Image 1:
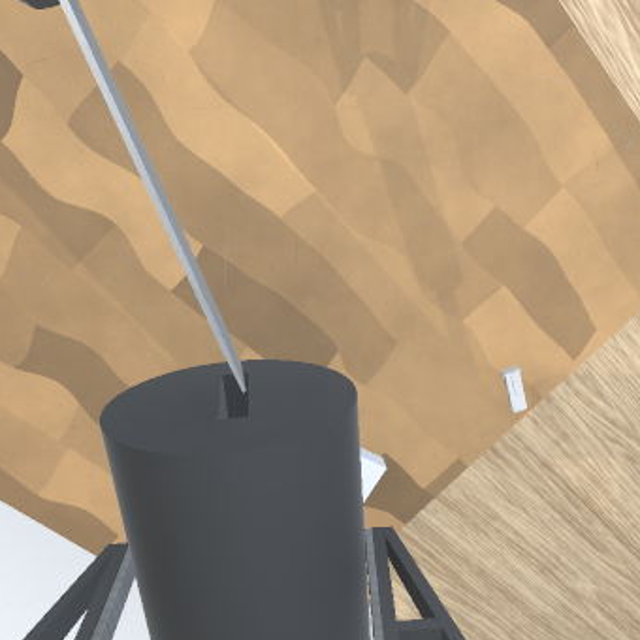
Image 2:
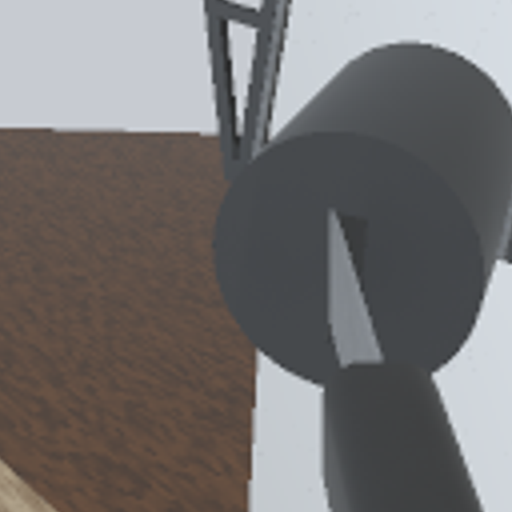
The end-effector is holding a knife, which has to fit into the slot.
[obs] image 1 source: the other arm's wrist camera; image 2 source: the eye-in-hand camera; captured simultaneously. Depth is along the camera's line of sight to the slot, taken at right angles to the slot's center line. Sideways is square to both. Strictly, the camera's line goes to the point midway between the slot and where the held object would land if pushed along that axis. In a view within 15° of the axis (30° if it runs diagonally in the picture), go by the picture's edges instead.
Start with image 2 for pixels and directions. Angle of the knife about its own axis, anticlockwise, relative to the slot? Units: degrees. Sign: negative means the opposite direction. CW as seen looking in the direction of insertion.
4
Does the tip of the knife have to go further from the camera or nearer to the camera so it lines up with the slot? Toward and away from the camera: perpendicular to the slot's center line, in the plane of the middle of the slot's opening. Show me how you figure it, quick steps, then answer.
Image 2: tip at [330, 261], slot at [346, 281]
Image 1: tip at [241, 376], slot at [234, 394]
Let g be the gap along the axis, d the offset away from image 2's camera, and s the offset to the right in image 2
s ≈ -3.6 mm
In image 2 it looks -1.4 mm out along the axis: 0.36 g + 0.93 d + 0.02 s = -1.4
In image 1 it looks 2.7 mm out along the axis: 0.94 g + 0.3 d + 0.16 s = 2.7
Solving: g = 4.5 mm, d = -3.2 mm
=> Further
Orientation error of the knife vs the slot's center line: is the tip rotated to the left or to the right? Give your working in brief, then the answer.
Tip at [330, 261]
50 mm back along its center line: [370, 401]
If it were straight, that would be at [257, 377]
The difference has a component of 109.9 px to the right
At about 8.0 px/mm, that's 109.9 / 8.0 = 13.7 mm
Its rear end leans asin(13.7 / 50) = 16° that way, so its tip points to the left
=> Left
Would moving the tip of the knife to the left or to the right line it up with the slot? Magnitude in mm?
3.6 mm right
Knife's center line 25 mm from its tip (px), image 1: [174, 230]
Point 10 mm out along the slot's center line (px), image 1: [226, 338]
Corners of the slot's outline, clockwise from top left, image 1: [222, 375], [248, 372], [248, 416], [217, 419]
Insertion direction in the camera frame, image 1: [0.04, 0.89, 0.45]
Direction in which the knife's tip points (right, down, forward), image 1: [0.33, 0.84, 0.43]
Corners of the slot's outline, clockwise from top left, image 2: [336, 213], [367, 219], [356, 347], [326, 342]
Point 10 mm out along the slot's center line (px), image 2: [334, 301]
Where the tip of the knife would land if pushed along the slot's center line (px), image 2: [336, 253]
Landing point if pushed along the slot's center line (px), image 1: [245, 402]
